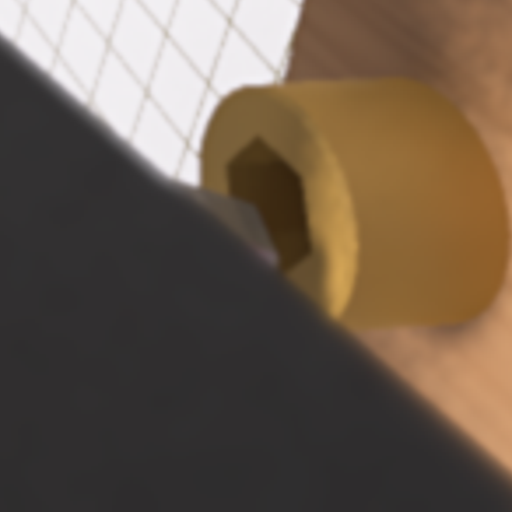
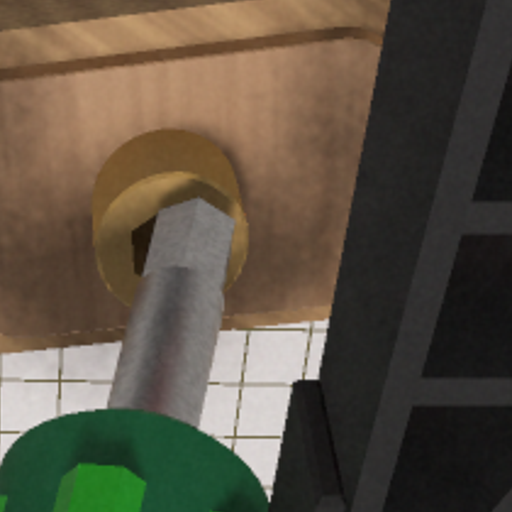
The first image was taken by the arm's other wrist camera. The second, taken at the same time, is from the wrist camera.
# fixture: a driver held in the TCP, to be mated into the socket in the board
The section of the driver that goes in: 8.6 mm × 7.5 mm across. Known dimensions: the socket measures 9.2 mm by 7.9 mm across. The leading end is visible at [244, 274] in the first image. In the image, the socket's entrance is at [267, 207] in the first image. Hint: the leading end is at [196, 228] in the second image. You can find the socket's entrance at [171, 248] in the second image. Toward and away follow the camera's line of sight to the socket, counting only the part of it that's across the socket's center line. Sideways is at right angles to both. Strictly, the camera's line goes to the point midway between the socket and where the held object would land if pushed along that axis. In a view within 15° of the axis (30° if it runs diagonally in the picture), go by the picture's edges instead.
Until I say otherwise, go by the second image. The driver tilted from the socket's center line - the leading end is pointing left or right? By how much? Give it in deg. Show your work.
Leading end at [196, 228]
30 mm back along its center line: [142, 460]
If it were straight, that would be at [225, 383]
The difference has a component of 95.9 px left
At about 11.66 px/mm, that's 95.9 / 11.66 = 8.2 mm
Its tail end leans asin(8.2 / 30) = 16° that way, so its leading end points right
Answer: right, 16°
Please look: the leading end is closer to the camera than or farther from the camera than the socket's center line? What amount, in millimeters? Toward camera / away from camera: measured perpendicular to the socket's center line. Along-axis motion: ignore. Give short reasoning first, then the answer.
The second image: leading end at [196, 228], socket at [171, 248]
The first image: leading end at [244, 274], socket at [267, 207]
Let g be the gap along the axis, d the offset away from the second image's camera, and s the offset to the right in the second image
s ≈ 2.7 mm
In the second image it looks -1.4 mm out along the axis: 0.43 g + 0.9 d - 0.02 s = -1.4
In the first image it looks 2.2 mm out along the axis: 0.82 g + 0.49 d + 0.3 s = 2.2
Solving: g = 3.6 mm, d = -3.2 mm
Answer: closer, 3.2 mm
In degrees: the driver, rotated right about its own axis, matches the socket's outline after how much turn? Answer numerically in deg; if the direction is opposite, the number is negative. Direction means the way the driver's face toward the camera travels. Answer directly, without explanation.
-7
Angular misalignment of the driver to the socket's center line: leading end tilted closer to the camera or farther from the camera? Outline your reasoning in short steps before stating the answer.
Leading end at [196, 228]
30 mm back along its center line: [142, 460]
If it were straight, that would be at [225, 383]
The difference has a component of 71.6 px farther from the camera
At about 9.97 px/mm, that's 71.6 / 9.97 = 7.2 mm
Its tail end leans asin(7.2 / 30) = 14° that way, so its leading end points closer to the camera
Answer: closer
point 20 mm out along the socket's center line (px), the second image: [187, 344]
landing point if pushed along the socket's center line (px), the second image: [193, 213]
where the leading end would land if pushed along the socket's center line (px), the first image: [293, 271]
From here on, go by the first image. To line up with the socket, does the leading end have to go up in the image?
yes
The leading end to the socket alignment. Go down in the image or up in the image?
up
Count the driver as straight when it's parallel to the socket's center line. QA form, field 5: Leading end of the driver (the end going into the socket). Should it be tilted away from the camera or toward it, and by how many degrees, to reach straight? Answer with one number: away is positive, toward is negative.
3°
